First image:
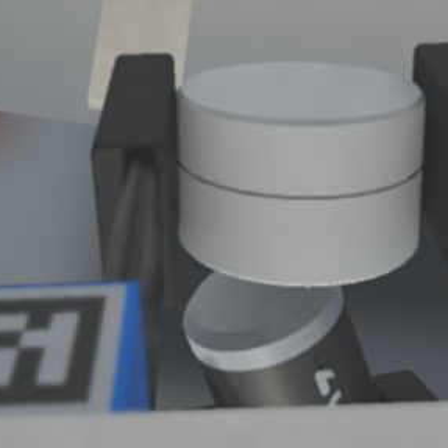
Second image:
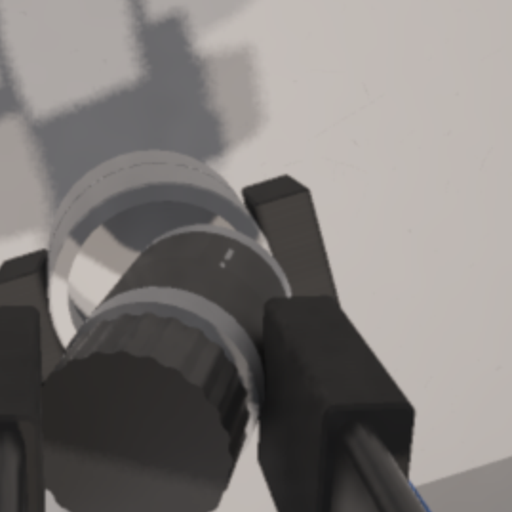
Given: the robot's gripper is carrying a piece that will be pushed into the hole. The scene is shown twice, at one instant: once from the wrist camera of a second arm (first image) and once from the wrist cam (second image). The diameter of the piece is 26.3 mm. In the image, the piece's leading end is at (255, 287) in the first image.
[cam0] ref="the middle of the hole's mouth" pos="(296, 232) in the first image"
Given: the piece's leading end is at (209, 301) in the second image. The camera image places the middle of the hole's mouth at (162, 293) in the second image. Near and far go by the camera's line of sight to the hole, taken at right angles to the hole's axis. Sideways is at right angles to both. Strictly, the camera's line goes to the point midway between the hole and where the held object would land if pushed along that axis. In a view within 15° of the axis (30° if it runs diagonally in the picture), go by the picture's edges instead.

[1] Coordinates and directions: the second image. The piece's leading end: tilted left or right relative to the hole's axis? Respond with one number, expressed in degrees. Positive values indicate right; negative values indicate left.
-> 19
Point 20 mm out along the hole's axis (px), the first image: (295, 345)
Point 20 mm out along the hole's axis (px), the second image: (176, 340)
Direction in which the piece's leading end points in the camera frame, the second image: [0.33, -0.37, 0.87]
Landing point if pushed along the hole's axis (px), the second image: (201, 281)
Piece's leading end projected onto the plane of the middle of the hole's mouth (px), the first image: (255, 232)
